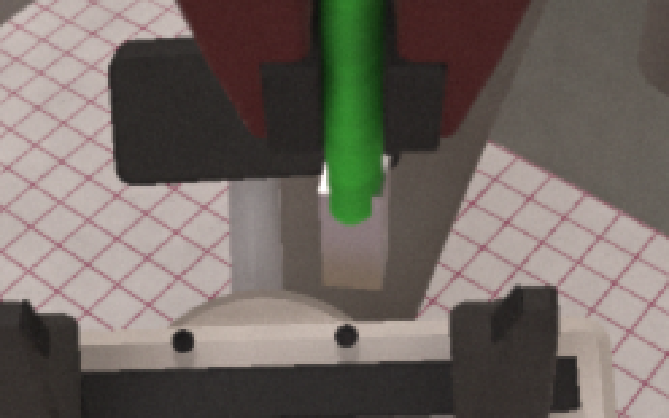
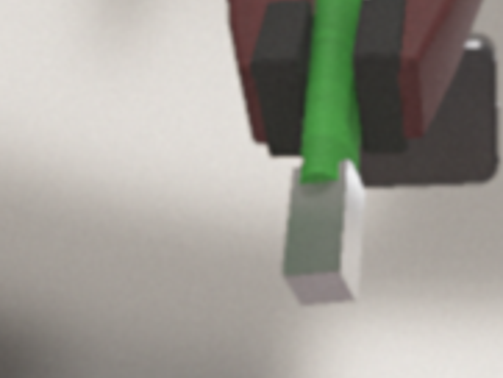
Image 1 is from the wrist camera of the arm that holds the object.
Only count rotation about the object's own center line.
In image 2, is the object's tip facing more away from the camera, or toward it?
toward
